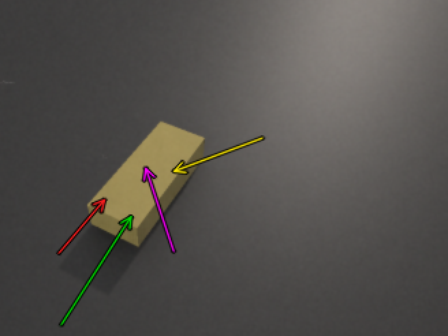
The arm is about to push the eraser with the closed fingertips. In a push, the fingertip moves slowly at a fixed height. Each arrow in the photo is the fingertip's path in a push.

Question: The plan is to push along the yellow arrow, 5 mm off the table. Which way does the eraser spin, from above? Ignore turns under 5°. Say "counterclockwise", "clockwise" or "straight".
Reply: counterclockwise
